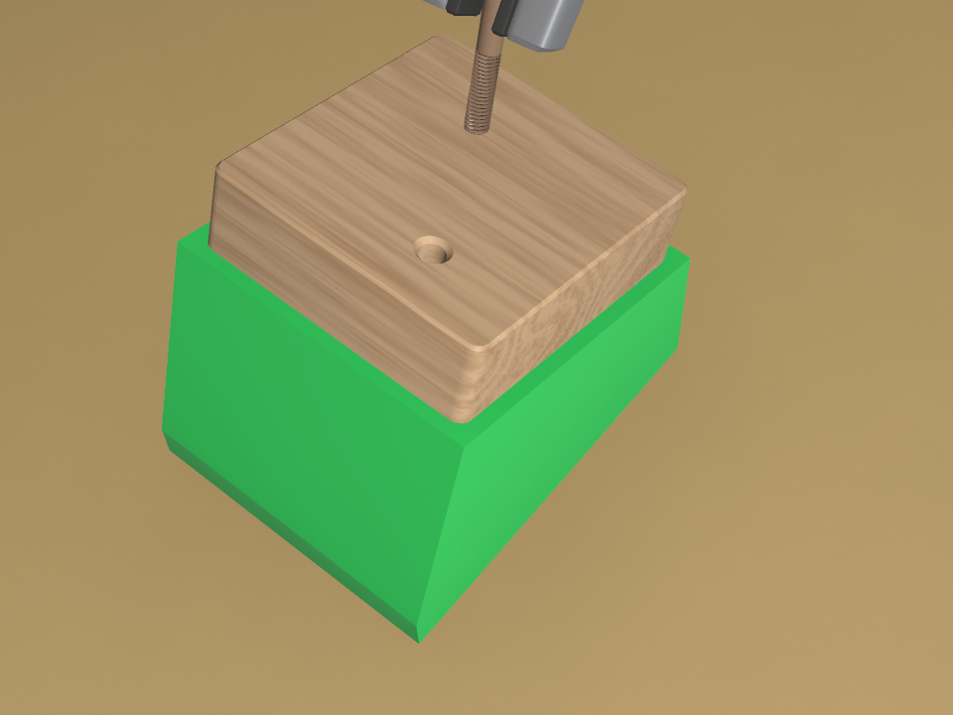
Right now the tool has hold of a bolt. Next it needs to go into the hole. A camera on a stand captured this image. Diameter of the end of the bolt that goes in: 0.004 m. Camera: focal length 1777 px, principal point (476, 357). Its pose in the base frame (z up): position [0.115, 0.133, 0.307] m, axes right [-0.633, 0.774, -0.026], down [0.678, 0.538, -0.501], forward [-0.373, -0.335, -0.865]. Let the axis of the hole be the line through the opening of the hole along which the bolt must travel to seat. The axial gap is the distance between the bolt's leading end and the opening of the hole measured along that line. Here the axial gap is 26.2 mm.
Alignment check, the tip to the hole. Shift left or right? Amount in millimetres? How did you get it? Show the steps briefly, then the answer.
Tip at (476, 128), hole at (433, 249)
Gap along the axis ≈ 26.2 mm
Pushed straight in, it lands at (447, 254)
Its miss has a component of 14.9 px right
Scale that way ≈ 6.15 px/mm
Offset = 14.9 / 6.15 = 2.4 mm
=> 2.4 mm left
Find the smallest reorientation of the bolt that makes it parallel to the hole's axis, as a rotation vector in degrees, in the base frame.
[-5, 3, -2]
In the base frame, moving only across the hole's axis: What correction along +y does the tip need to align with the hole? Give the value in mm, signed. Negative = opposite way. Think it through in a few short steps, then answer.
Move right ≈ -2.4 mm, along [-0.48, 0.86, -0.16]
Move to the far side ≈ 0.4 mm, along [-0.82, -0.51, -0.28]
y: -2.4 × 0.86 + 0.4 × -0.51 = -2.3 mm
=> -2.3
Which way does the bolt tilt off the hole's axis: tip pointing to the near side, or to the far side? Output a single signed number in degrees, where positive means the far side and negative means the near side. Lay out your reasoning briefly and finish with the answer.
If it were straight, the bolt would be seen about 53° from end-on
It's seen about 59° from end-on
Its back end leans 59 - 53 = 6° to the far side, so its tip points to the near side
=> -6
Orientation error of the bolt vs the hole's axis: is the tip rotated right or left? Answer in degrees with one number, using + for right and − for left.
3
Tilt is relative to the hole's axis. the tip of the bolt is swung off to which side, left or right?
right
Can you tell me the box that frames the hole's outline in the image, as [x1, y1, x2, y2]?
[418, 239, 447, 260]
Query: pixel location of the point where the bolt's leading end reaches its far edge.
(477, 121)
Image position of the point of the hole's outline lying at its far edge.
(435, 240)
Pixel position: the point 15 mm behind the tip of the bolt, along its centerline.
(490, 41)
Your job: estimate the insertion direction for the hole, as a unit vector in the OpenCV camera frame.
[-0.18, 0.69, 0.70]
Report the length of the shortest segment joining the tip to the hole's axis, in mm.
2.5
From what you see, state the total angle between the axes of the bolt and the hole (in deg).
7
